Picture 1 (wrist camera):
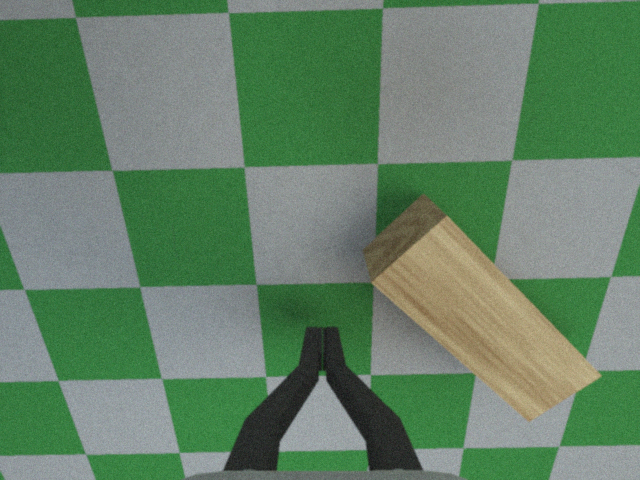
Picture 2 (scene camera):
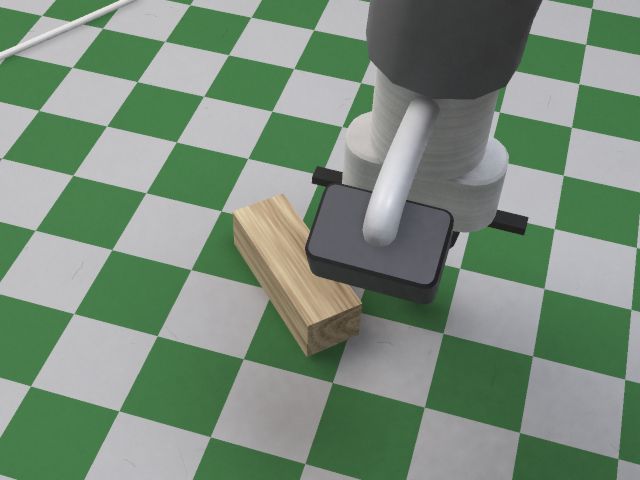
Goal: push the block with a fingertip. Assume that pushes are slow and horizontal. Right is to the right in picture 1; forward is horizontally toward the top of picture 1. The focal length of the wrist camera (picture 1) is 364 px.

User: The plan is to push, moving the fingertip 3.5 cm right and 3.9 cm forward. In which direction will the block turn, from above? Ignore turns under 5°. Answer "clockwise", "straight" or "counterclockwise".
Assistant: clockwise
